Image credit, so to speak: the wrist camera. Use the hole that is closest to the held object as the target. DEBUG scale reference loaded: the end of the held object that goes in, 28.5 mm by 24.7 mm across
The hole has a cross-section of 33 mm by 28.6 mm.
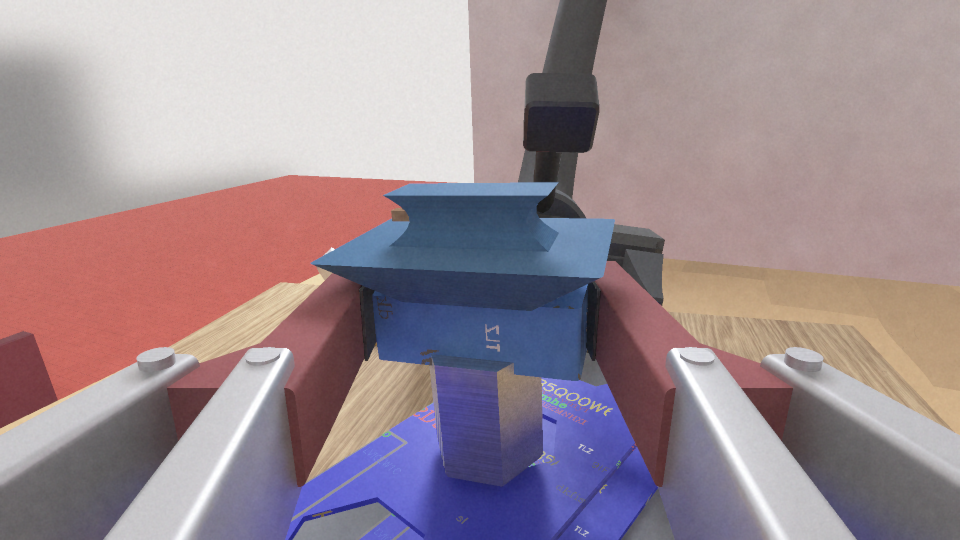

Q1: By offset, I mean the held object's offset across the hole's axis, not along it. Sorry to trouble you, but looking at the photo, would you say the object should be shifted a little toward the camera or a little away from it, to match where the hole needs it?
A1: away
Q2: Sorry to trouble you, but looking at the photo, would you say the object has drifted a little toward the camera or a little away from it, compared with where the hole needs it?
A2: toward
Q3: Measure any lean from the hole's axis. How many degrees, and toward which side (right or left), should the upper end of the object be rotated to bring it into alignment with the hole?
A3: 2° to the right
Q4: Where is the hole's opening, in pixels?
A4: [502, 433]
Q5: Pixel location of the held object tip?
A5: [488, 449]
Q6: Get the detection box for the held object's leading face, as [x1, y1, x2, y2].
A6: [440, 419, 538, 485]
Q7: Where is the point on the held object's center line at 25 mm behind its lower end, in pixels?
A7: [483, 364]
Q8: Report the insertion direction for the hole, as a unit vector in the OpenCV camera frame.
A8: [0.03, 0.94, 0.34]
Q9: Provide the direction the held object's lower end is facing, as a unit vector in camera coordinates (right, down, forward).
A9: [0.06, 0.94, 0.34]
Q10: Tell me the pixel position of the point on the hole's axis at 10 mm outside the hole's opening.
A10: [502, 402]
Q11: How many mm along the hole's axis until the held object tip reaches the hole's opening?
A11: 1.6 mm
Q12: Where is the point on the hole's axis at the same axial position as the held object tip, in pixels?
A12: [502, 428]
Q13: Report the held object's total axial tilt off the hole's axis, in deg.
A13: 2
